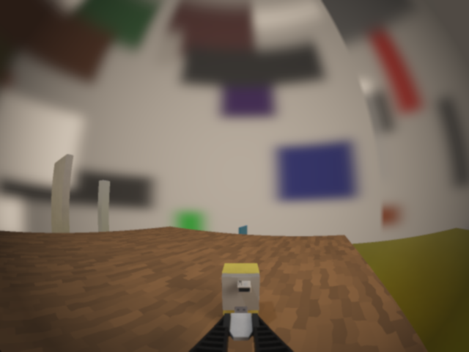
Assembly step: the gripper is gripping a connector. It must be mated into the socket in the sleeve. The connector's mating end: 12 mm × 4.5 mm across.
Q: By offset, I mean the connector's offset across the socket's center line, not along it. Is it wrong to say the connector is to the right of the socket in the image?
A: Yes
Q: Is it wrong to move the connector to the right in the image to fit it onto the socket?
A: No
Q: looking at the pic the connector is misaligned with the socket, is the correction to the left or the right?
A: to the right
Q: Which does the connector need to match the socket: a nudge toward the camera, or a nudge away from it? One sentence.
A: It needs a nudge toward the camera.
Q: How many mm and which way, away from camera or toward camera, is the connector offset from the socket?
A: 3.0 mm away from the camera.
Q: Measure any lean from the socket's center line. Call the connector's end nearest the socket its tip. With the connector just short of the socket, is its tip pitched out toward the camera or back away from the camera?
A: Out toward the camera
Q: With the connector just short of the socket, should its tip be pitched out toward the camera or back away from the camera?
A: Back away from the camera
